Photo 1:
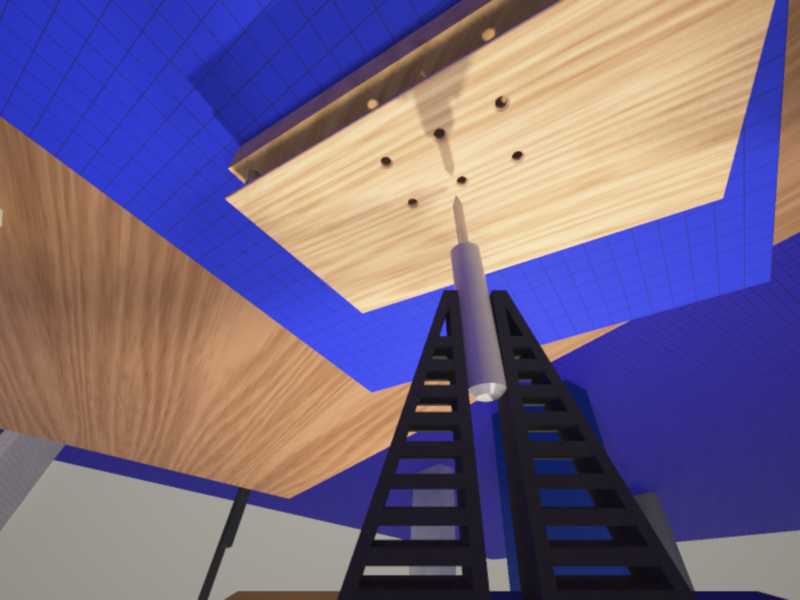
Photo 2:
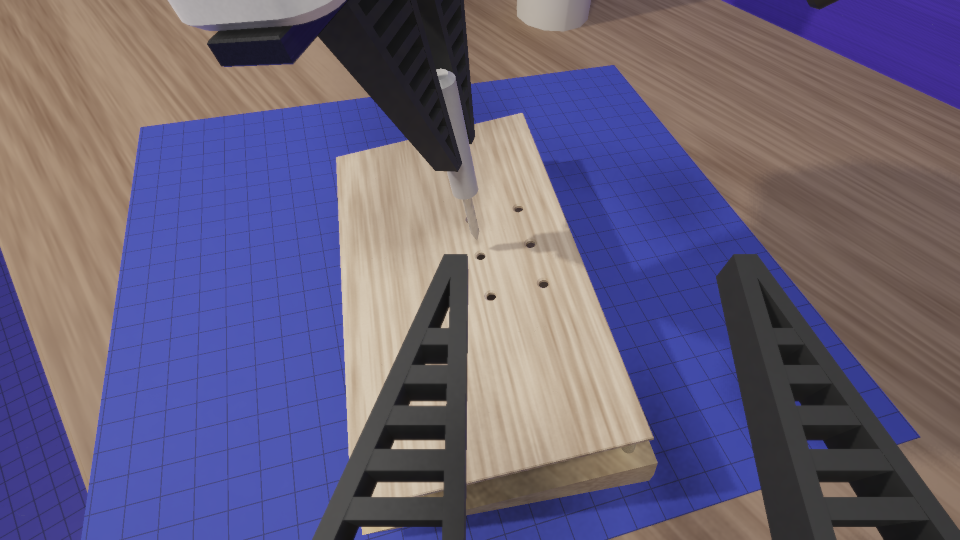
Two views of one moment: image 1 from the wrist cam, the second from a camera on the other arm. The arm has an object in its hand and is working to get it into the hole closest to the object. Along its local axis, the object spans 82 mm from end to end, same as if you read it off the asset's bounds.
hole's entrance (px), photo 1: [461, 181]
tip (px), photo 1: [456, 195]
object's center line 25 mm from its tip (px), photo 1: [463, 241]
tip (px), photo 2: [476, 240]
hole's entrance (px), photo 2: [480, 255]
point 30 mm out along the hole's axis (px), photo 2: [470, 207]
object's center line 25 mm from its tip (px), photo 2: [467, 199]
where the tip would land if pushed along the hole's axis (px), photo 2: [479, 249]
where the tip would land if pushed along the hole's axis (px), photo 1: [454, 185]

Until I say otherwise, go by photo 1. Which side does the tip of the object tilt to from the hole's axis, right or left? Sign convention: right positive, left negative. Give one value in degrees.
-0.3

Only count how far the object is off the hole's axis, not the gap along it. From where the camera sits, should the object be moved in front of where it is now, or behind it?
in front

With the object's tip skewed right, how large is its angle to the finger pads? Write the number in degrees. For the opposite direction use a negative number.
-0.7
